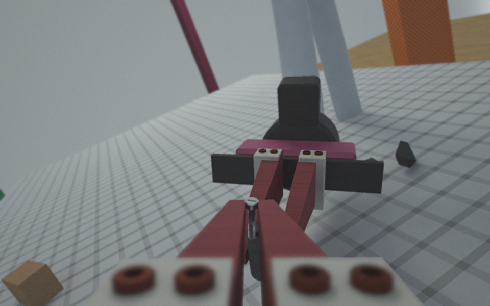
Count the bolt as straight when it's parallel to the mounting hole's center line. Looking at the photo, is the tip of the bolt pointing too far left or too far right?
It's pointing too far left.

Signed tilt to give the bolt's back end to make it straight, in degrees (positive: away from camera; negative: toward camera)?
-4°

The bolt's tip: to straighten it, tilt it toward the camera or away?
Away, by 4°.

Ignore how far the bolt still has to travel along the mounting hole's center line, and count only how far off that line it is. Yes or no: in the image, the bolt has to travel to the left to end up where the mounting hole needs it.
No

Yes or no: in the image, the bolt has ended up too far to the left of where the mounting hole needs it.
Yes

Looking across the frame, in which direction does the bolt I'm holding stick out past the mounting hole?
To the left.

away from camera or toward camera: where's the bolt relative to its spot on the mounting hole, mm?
toward camera, 2.9 mm

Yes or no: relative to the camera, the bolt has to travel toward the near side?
No

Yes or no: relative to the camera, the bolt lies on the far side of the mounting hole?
No
